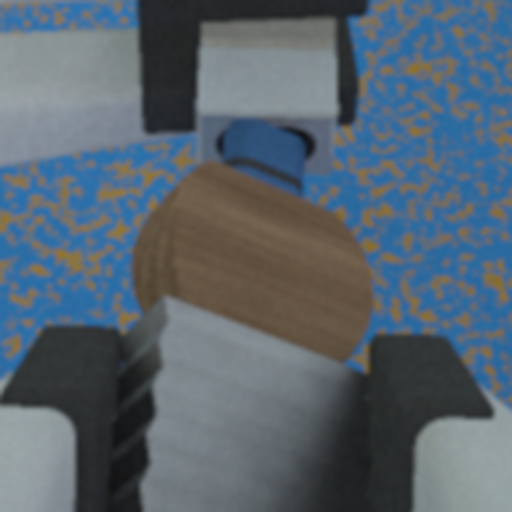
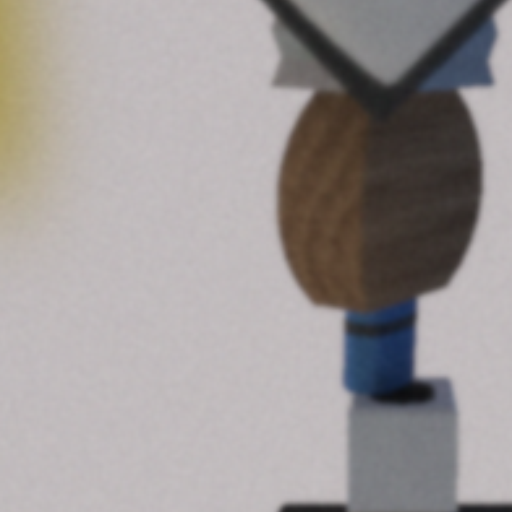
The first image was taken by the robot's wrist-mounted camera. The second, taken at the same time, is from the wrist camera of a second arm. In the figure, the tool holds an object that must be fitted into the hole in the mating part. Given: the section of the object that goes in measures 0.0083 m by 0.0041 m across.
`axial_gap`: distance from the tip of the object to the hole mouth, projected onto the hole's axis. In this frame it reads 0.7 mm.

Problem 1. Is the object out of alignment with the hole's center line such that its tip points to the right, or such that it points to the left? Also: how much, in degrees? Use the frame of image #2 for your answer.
left, 2°
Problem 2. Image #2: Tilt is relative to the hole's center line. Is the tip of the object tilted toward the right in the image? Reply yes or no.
no
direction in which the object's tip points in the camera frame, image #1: [0.07, -0.78, 0.62]
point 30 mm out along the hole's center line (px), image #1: [262, 411]
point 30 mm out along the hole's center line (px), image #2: [403, 29]
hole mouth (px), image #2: [402, 392]
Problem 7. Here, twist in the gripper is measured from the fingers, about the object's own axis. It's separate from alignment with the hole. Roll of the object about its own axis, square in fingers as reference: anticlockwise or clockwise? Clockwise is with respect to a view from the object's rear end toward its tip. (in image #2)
clockwise
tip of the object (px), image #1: [265, 137]
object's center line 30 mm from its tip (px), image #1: [242, 412]
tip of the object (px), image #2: [379, 384]
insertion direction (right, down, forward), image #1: [0.02, -0.76, 0.65]
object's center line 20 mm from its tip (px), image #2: [387, 148]
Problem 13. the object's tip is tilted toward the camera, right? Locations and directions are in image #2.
no
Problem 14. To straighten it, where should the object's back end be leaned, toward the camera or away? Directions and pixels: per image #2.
It should be leaned away from the camera.
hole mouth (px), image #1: [265, 145]
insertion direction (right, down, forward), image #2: [0.00, 0.97, 0.26]
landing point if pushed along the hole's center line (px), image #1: [266, 131]
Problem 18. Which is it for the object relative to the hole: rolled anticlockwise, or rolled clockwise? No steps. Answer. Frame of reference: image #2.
clockwise
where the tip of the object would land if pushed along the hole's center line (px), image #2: [379, 392]
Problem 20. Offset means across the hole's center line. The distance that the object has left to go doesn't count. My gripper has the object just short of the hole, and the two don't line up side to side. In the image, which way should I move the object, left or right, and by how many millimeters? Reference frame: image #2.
Right, 2 mm
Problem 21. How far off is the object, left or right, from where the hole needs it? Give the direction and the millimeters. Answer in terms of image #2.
2 mm left
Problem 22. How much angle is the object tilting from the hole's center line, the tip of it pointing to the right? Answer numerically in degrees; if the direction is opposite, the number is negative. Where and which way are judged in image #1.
3
